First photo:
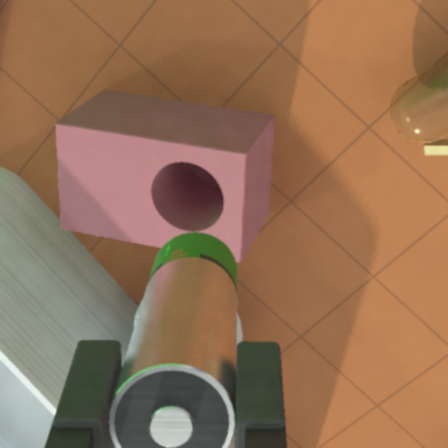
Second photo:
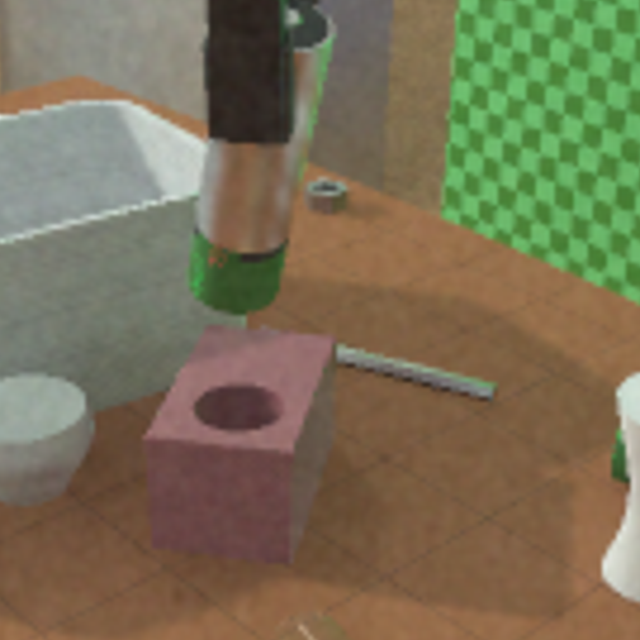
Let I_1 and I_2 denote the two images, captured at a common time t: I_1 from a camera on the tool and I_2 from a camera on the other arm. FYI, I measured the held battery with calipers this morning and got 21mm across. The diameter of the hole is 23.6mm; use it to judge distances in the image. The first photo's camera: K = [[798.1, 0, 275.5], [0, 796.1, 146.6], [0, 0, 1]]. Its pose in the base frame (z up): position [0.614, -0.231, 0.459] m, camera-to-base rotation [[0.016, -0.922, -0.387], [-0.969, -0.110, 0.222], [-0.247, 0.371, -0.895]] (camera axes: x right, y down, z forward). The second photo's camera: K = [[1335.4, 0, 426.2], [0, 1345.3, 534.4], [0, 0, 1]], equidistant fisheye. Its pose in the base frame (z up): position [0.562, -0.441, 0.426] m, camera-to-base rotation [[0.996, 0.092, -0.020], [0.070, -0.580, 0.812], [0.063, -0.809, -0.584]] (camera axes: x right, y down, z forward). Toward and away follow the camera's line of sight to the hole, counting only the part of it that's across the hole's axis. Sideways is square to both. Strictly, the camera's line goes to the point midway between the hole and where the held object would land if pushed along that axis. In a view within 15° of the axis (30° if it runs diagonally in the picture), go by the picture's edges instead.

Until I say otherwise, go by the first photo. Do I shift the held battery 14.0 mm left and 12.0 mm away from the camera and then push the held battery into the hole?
No. Tilt the held battery's back end 8° left and 18° away from the camera, pivoting on its tip. Then make that move, and slide it straight in.

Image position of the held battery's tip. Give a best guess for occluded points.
(195, 271)

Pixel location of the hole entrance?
(187, 197)

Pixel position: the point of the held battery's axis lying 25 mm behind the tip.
(189, 312)

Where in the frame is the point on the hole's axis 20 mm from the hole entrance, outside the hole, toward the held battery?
(162, 227)

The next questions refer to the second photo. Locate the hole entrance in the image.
(239, 407)

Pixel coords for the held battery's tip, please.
(233, 282)

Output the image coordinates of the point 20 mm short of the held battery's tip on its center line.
(244, 215)

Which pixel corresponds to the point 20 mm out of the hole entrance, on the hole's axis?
(238, 337)

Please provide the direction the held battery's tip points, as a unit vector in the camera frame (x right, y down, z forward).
[-0.23, 0.58, 0.78]

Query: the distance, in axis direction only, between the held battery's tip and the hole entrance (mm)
43.5

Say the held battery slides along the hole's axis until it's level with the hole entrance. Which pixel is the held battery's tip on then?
(235, 446)

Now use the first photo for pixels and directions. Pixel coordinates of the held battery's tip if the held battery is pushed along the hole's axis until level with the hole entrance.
(244, 197)

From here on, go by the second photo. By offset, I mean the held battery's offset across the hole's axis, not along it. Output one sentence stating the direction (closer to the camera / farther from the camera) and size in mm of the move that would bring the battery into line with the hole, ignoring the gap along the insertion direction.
Move it 18.4 mm farther from the camera.

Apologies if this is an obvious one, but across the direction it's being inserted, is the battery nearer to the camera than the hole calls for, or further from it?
nearer
